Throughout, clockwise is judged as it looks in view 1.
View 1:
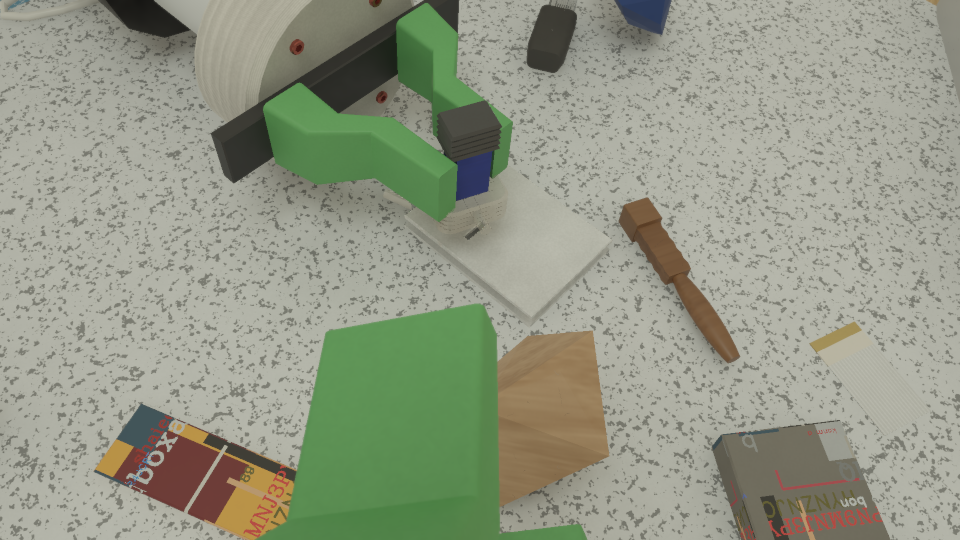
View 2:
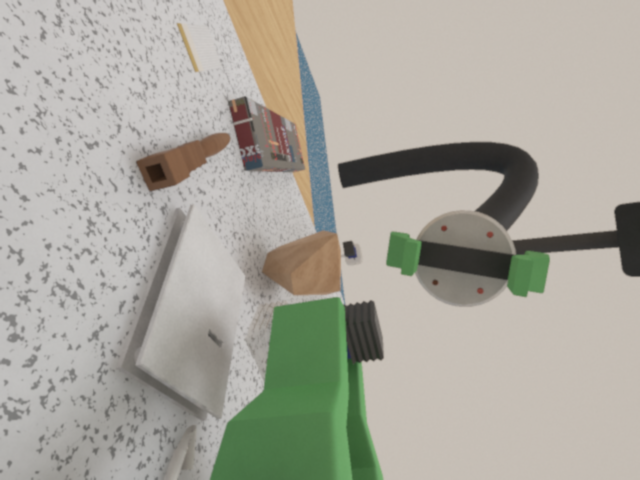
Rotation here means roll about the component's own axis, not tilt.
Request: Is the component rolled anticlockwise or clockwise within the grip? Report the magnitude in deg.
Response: clockwise, 24°
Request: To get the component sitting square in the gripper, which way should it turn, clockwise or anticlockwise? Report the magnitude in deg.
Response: anticlockwise, 24°
